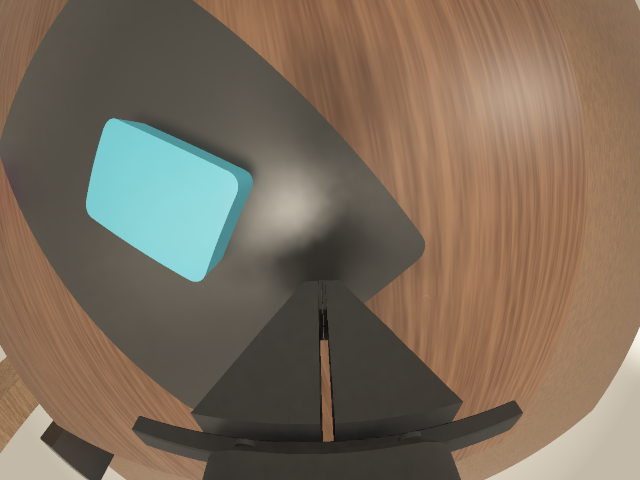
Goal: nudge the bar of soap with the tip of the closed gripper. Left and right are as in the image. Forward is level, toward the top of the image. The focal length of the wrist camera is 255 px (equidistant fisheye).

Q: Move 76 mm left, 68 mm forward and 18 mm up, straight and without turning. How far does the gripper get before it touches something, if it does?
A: About 42 mm

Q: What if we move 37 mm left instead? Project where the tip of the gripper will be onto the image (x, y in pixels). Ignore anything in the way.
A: [247, 293]
